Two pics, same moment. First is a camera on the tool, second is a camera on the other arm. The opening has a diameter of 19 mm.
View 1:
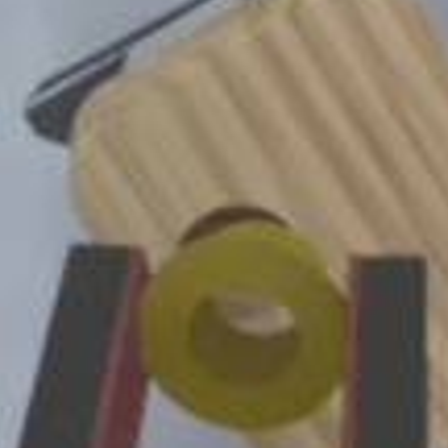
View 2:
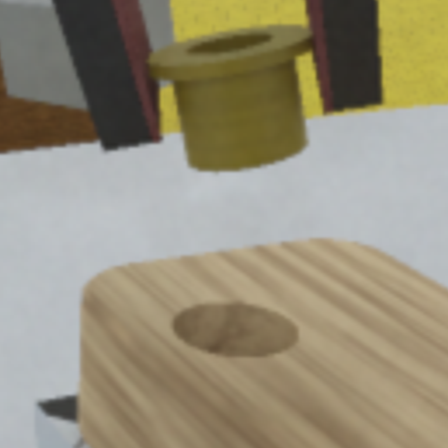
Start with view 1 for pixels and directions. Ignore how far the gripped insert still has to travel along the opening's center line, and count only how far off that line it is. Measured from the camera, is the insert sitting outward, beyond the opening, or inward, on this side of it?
Inward
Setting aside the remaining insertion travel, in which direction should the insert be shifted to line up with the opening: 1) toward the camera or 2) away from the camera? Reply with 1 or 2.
2
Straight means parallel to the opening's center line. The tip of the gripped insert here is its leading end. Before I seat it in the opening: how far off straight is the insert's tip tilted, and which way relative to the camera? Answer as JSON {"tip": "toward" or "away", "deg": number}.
{"tip": "away", "deg": 5}
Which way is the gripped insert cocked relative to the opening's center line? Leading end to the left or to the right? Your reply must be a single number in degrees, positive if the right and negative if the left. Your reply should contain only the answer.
14
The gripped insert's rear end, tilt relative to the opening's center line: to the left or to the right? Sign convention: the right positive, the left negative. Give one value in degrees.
-14
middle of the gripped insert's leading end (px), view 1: [259, 288]
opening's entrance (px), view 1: [239, 264]
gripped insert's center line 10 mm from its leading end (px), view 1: [249, 318]
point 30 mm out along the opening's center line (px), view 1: [268, 346]
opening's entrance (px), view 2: [235, 328]
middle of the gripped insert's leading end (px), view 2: [247, 151]
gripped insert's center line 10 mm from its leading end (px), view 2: [236, 85]
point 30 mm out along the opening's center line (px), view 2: [253, 131]
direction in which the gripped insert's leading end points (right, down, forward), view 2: [0.14, 0.93, 0.34]
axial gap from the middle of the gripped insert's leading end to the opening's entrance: 25.2 mm
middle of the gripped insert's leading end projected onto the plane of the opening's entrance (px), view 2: [233, 311]
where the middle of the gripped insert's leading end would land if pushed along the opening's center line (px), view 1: [235, 226]
